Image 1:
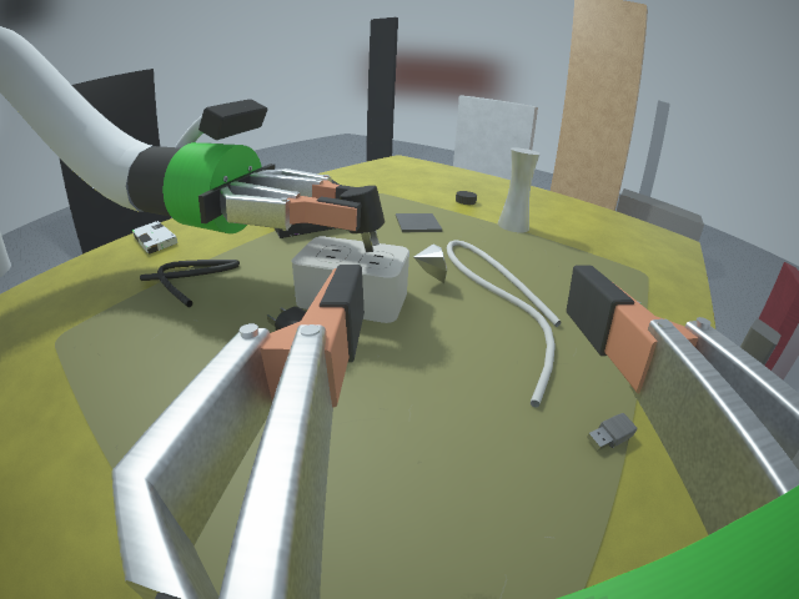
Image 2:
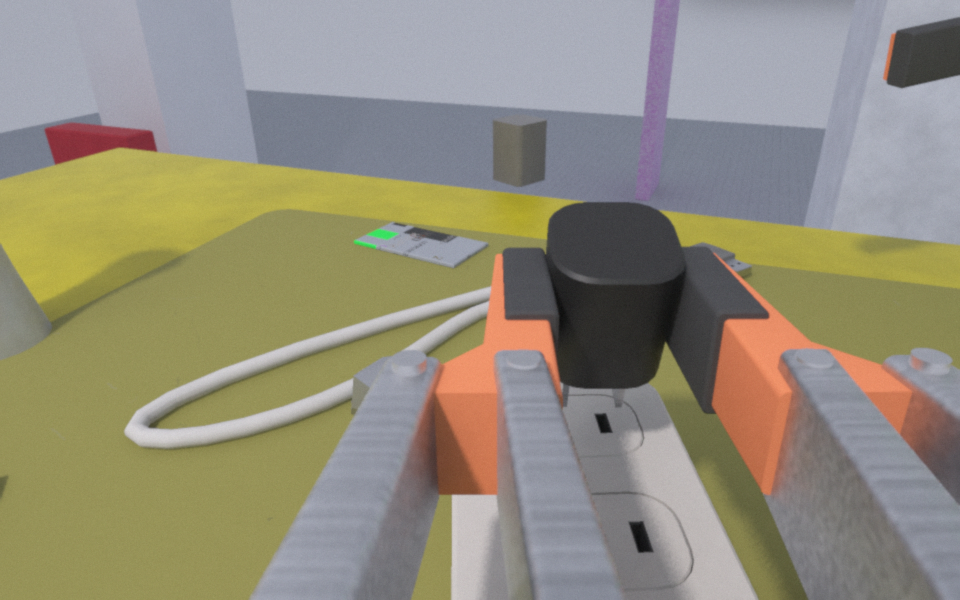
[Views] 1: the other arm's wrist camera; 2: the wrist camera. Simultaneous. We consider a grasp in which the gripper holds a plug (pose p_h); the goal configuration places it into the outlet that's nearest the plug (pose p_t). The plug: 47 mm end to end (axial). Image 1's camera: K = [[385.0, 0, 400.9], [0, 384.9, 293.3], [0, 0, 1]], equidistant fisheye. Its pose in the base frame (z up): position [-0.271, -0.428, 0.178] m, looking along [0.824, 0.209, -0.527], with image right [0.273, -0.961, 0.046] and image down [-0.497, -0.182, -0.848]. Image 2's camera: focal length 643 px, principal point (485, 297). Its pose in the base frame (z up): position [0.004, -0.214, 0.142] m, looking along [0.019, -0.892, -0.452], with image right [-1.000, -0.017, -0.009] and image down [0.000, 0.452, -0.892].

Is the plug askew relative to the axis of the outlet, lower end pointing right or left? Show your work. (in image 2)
Lower end at (589, 397)
30 mm back along its center line: (604, 303)
If it were straight, that would be at (598, 283)
The difference has a component of 7.1 px right
At about 4.82 px/mm, that's 7.1 / 4.82 = 1.5 mm
Its upper end leans asin(1.5 / 30) = 3° that way, so its lower end points left
So: left

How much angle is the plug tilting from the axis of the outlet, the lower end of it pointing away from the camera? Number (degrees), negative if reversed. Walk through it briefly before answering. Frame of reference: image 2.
If it were straight, the plug would be seen about 55° from end-on
It's seen about 40° from end-on
Its upper end leans 55 - 40 = 15° toward the camera, so its lower end points away from the camera
So: 15

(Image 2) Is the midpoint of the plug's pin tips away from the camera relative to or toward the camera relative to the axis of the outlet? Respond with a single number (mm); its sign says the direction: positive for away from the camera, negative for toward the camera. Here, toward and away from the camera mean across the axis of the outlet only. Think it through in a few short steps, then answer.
Image 2: lower end at (589, 397), outlet at (577, 423)
Image 1: lower end at (372, 248), outlet at (376, 259)
Let g be the gap along the axis, d the offset away from image 2's camera, and s the offset to the right in image 2
s ≈ 2.3 mm
In image 2 it looks 6.3 mm out along the axis: 0.79 g + 0.61 d - 0.01 s = 6.3
In image 1 it looks 8.3 mm out along the axis: 0.89 g - 0.21 d - 0.4 s = 8.3
Solving: g = 9.8 mm, d = -2.3 mm
So: -2.3
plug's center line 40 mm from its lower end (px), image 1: (360, 199)
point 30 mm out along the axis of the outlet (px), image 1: (377, 223)
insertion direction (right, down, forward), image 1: [-0.05, 0.85, 0.53]
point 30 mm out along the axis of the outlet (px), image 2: (585, 317)
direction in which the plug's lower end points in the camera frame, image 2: [0.00, 0.75, 0.66]
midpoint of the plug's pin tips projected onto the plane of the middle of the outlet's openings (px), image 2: (586, 430)
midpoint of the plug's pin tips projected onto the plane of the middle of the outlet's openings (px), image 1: (372, 260)
